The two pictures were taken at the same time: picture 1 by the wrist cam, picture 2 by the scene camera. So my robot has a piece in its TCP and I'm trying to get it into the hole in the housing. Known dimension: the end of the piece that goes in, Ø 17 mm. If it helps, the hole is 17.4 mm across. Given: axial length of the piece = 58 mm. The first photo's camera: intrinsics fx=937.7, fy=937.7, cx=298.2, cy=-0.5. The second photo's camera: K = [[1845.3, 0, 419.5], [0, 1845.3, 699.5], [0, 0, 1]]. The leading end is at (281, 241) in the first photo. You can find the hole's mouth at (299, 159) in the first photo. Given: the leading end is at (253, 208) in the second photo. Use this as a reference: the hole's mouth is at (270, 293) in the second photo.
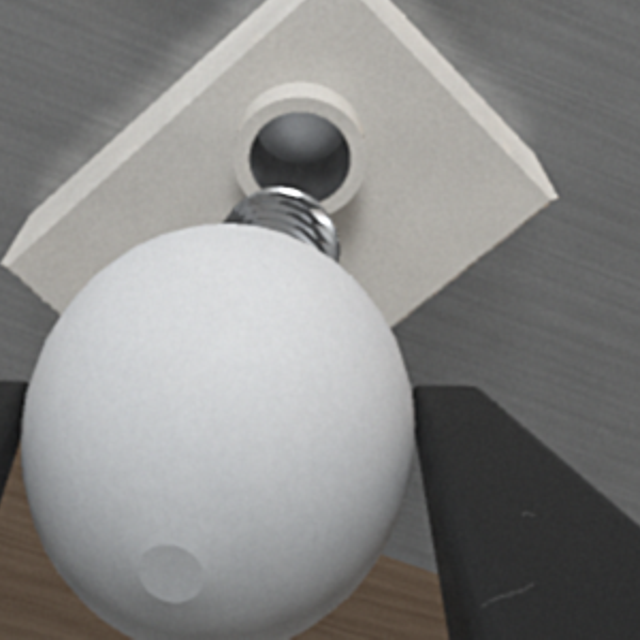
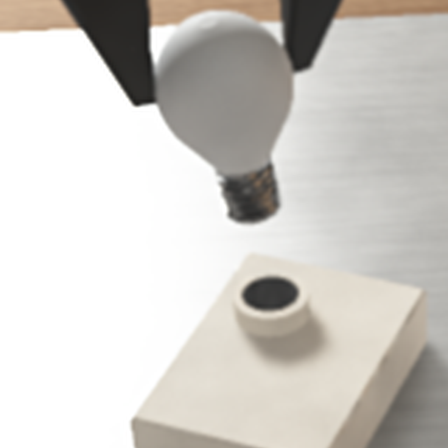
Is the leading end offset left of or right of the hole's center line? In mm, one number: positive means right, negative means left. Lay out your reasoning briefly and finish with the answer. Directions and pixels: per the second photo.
Leading end at (253, 208), hole at (270, 293)
Gap along the axis ≈ 29.5 mm
Pushed straight in, it lands at (261, 293)
Its miss has a component of 8.7 px left
Scale that way ≈ 3.39 px/mm
Offset = 8.7 / 3.39 = 2.6 mm
Answer: -2.6
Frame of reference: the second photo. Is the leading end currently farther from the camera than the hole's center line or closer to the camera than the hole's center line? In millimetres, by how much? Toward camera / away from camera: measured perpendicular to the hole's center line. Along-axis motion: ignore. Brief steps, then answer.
The second photo: leading end at (253, 208), hole at (270, 293)
The first photo: leading end at (281, 241), hole at (299, 159)
Let g be the gap along the axis, d the offset away from the second photo's camera, and s the offset to the right in the second photo
s ≈ -2.6 mm
In the second photo it looks 23.8 mm out along the axis: 0.8 g + 0.6 d = 23.8
In the first photo it looks 11.3 mm out along the axis: 0.42 g - 0.86 d + 0.3 s = 11.3
Solving: g = 29.5 mm, d = 0.4 mm
Answer: 0.4 mm farther
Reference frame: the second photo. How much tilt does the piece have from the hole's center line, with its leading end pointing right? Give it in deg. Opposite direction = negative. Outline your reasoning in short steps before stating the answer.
Leading end at (253, 208)
50 mm back along its center line: (214, 49)
If it were straight, that would be at (238, 46)
The difference has a component of 24.9 px left
At about 3.82 px/mm, that's 24.9 / 3.82 = 6.5 mm
Its rear end leans asin(6.5 / 50) = 7° that way, so its leading end points right
Answer: 7
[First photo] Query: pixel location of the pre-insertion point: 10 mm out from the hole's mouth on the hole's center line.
(299, 186)
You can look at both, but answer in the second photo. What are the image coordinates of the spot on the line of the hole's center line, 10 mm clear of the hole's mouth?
(268, 265)
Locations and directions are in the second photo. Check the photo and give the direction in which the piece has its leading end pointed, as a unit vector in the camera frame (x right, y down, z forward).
[0.14, 0.64, 0.76]
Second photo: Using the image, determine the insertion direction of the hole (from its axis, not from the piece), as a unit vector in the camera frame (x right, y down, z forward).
[0.01, 0.65, 0.76]
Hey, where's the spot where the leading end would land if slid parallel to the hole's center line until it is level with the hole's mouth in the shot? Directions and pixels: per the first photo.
(286, 153)
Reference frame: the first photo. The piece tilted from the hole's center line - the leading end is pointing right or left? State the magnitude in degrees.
7° right
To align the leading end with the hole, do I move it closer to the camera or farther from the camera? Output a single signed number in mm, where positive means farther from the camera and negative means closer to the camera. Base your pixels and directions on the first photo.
1.1
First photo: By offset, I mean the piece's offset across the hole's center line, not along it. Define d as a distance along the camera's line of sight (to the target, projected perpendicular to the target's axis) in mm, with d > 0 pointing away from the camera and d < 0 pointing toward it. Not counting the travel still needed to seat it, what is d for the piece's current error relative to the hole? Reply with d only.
-1.1
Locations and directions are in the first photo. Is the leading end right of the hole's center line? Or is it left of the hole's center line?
Left
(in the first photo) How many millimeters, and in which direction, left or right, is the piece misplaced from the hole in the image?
2.3 mm, left
